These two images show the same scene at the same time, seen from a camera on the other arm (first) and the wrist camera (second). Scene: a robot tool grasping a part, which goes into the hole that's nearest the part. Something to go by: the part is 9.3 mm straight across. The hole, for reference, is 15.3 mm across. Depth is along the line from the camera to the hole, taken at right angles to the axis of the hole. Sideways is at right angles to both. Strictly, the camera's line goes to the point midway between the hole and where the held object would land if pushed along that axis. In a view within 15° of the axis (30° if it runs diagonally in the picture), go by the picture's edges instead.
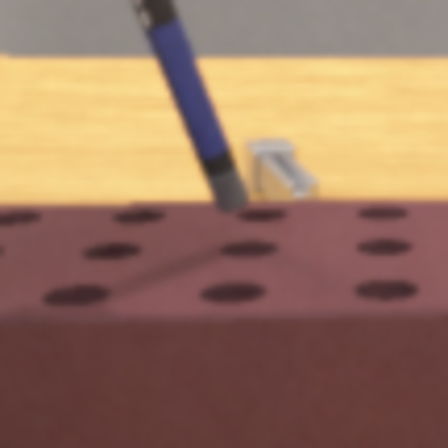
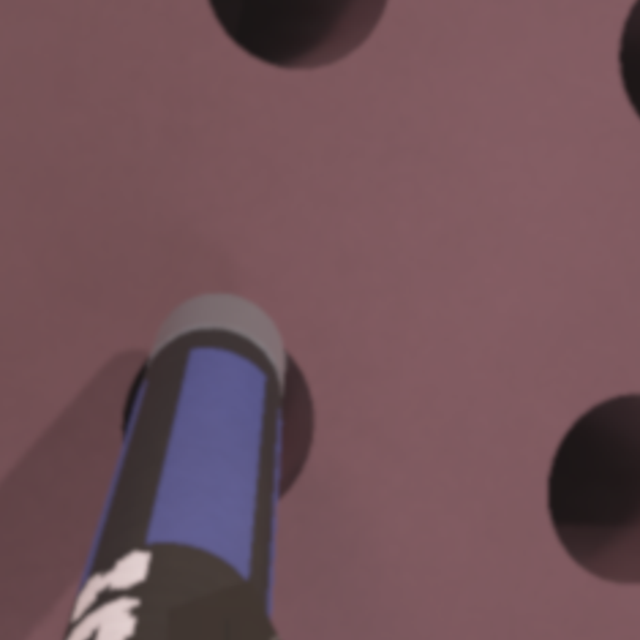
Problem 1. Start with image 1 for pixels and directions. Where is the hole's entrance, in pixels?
(249, 249)
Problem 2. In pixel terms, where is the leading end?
(234, 205)
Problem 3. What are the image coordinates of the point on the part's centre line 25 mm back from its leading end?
(200, 121)
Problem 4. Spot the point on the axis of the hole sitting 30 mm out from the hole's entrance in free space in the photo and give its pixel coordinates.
(245, 135)
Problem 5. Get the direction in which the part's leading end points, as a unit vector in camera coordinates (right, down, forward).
[0.27, 0.87, 0.41]
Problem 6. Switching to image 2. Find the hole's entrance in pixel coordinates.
(219, 424)
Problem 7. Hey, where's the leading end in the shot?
(219, 354)
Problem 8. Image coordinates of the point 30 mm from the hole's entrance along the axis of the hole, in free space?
(354, 491)
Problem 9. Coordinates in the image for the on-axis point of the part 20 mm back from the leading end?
(204, 436)
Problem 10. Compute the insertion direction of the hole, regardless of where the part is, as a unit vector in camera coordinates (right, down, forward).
[-0.24, 0.02, 0.97]
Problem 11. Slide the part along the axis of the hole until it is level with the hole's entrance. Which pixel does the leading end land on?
(181, 340)
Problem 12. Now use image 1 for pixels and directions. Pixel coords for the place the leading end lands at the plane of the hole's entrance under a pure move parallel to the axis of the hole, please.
(236, 243)
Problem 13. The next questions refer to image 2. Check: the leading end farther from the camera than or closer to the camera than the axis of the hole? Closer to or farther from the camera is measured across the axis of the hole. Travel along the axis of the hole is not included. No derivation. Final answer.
closer
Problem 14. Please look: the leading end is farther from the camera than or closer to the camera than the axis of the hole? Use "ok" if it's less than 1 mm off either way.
closer
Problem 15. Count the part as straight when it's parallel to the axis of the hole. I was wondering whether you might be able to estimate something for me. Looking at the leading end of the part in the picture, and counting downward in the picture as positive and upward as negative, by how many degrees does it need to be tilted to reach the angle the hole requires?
+15.3°
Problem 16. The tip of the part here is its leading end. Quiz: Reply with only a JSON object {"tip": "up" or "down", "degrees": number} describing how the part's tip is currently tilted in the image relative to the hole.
{"tip": "up", "degrees": 15.3}
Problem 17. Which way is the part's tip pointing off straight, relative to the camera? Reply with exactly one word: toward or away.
away
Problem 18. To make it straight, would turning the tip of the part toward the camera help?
Yes
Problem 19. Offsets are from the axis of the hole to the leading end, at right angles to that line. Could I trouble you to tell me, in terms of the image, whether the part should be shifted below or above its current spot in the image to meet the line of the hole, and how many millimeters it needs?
Below, 4.7 mm
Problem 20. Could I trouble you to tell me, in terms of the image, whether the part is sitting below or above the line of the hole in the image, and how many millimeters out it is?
Above, 4.7 mm
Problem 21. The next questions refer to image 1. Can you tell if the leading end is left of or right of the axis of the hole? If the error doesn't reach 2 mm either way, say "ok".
left
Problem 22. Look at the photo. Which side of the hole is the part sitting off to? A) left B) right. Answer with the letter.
A
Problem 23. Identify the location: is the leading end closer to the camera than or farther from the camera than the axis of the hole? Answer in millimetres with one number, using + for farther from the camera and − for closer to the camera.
6.3
